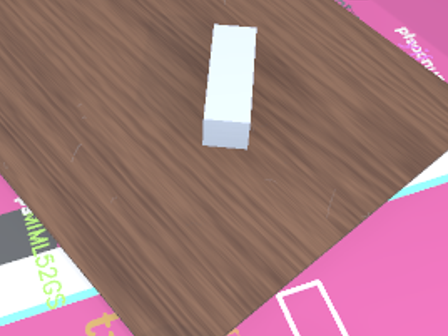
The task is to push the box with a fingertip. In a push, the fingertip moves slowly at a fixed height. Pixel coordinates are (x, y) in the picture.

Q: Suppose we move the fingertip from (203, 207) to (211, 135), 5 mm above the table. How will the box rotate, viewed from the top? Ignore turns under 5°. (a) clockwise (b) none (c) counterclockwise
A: b
